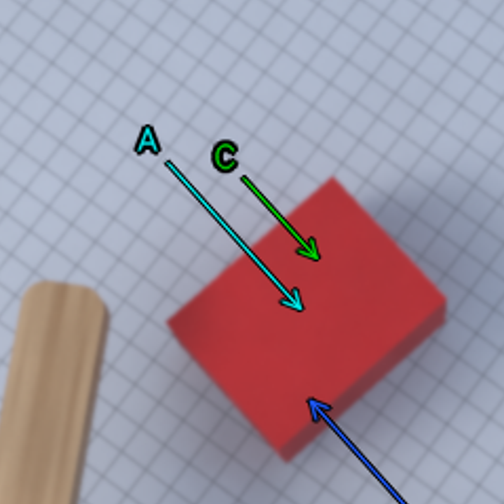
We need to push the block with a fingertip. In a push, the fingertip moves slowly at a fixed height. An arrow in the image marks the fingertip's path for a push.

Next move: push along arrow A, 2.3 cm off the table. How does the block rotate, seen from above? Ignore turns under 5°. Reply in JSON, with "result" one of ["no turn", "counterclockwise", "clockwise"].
{"result": "no turn"}
